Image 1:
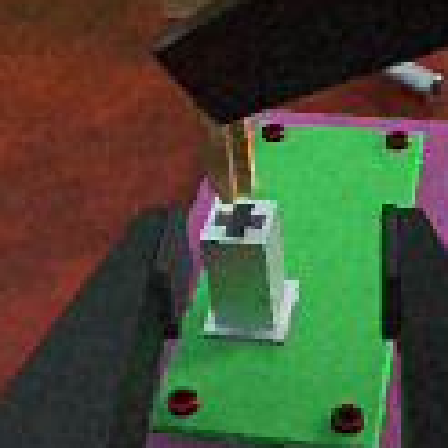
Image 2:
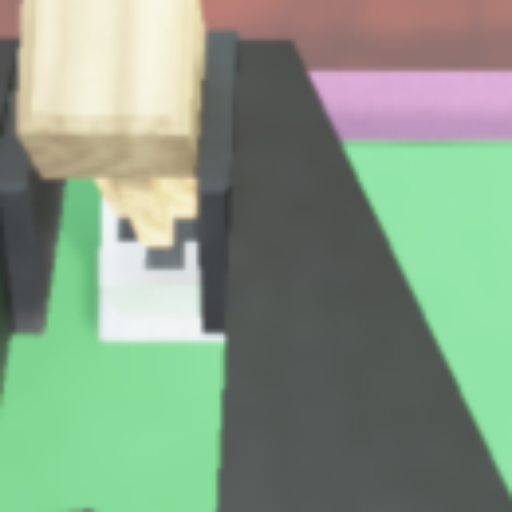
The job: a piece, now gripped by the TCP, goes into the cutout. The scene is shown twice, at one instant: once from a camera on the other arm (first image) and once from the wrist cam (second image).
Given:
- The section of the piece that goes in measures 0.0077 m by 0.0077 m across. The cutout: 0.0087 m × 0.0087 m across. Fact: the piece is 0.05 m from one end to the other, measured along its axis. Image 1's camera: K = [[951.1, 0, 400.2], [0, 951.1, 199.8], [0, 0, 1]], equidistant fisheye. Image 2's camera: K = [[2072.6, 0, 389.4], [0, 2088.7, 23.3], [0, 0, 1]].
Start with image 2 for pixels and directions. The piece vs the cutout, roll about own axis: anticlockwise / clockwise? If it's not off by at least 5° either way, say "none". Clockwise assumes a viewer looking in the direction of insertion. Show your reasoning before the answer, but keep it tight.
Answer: Across its tip, its midline runs from (113, 202) to (203, 202)
Matched to the cutout, that would run from (113, 202) to (203, 202)
So it's rolled about 0°
Answer: none

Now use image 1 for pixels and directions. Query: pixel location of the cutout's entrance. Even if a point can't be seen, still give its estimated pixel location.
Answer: (239, 220)

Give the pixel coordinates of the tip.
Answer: (232, 188)

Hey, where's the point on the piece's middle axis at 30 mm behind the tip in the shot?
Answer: (212, 31)

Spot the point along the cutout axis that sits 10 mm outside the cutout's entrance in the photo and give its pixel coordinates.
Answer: (233, 174)

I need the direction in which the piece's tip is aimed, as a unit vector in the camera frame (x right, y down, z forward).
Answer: [-0.01, 0.77, 0.64]

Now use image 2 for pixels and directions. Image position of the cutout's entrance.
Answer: (165, 221)

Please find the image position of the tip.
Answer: (158, 202)

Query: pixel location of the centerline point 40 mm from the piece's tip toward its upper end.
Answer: (117, 84)

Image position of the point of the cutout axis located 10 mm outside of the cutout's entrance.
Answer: (157, 199)

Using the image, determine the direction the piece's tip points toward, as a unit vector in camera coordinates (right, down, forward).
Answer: [-0.04, 0.28, 0.96]

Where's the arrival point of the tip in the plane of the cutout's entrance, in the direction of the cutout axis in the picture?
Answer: (163, 217)

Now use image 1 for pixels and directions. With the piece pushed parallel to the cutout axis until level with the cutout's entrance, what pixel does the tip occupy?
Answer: (237, 220)
